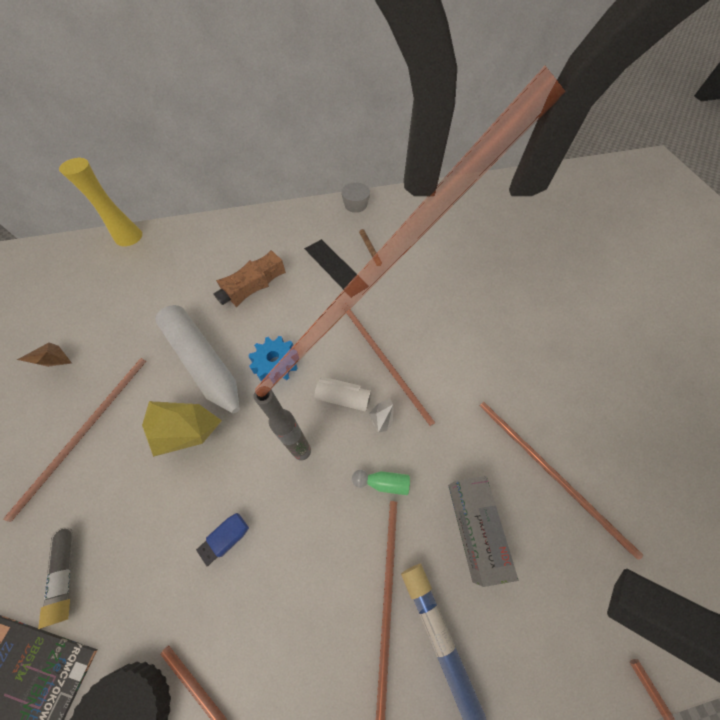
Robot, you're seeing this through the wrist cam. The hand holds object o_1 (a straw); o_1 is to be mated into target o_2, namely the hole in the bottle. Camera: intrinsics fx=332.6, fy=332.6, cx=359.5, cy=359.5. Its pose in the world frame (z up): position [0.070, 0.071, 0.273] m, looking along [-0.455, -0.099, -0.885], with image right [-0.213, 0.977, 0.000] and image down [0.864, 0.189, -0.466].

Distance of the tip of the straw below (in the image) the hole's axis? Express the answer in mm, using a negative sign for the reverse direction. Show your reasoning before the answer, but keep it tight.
Bottom at [260, 390], hole at [263, 394]
Gap along the axis ≈ 2.1 mm
Pushed straight in, it lands at [262, 392]
Its miss has a component of 2.1 px toward the top of the picture
Scale that way ≈ 1.94 px/mm
Offset = 2.1 / 1.94 = 1.1 mm
Answer: -1.1

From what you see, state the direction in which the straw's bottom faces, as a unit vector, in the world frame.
[0.17, -0.53, -0.83]

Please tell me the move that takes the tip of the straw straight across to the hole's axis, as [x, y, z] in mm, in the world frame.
[0.9, 0.8, 0.0]

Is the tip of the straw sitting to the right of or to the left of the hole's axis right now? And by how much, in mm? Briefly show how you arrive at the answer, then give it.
Bottom at [260, 390], hole at [263, 394]
Gap along the axis ≈ 2.1 mm
Pushed straight in, it lands at [262, 392]
Its miss has a component of 1.2 px to the left
Scale that way ≈ 2.06 px/mm
Offset = 1.2 / 2.06 = 0.6 mm
Answer: 0.6 mm left

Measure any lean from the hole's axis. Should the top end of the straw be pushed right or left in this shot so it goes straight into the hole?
Left.

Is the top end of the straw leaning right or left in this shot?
Right.

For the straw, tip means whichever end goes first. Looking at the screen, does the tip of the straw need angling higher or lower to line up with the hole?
Higher

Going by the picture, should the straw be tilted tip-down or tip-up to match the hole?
tip-up
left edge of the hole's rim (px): [256, 394]
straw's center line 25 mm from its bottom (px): [281, 369]
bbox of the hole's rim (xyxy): [256, 388, 269, 401]
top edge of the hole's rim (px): [263, 388]
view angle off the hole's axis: 27°
